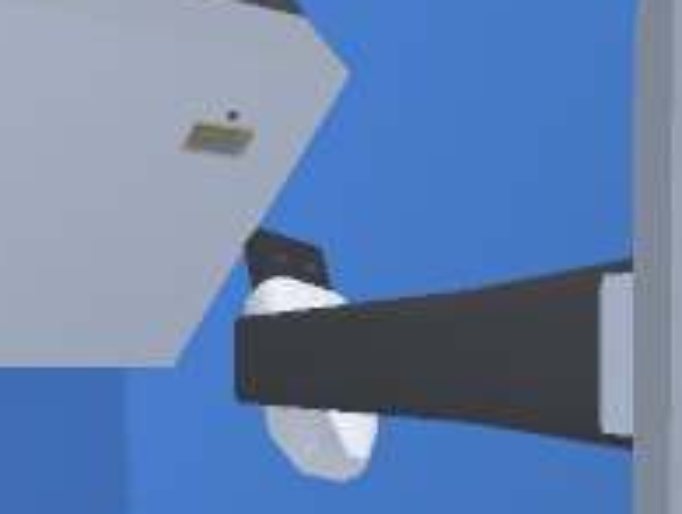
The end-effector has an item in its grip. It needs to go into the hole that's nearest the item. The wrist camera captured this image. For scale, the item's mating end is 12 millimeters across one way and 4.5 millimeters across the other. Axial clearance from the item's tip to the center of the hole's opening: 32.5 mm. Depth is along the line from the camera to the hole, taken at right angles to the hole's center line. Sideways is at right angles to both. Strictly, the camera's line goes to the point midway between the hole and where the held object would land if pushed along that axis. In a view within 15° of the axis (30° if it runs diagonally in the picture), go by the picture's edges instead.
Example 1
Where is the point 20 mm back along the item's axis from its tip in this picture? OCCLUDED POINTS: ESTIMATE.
(304, 344)
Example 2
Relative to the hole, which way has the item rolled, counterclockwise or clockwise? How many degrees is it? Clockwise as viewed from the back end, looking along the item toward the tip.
1° clockwise
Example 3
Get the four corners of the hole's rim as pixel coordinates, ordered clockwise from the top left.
(196, 123), (253, 132), (240, 155), (183, 147)
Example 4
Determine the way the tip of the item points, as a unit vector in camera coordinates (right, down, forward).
[-0.12, -0.80, 0.59]
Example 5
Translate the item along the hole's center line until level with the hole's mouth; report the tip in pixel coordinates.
(194, 117)
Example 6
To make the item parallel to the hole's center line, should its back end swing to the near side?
no
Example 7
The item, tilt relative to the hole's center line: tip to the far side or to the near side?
far side
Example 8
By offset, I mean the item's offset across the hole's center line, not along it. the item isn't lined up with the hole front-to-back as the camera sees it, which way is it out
forward, toward the camera
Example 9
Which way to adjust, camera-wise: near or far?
Far.
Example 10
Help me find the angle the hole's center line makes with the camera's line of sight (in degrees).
48
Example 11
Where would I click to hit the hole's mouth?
(218, 140)
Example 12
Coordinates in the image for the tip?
(282, 246)
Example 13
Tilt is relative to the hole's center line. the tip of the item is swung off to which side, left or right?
right
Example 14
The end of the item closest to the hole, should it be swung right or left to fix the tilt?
It should be swung left.
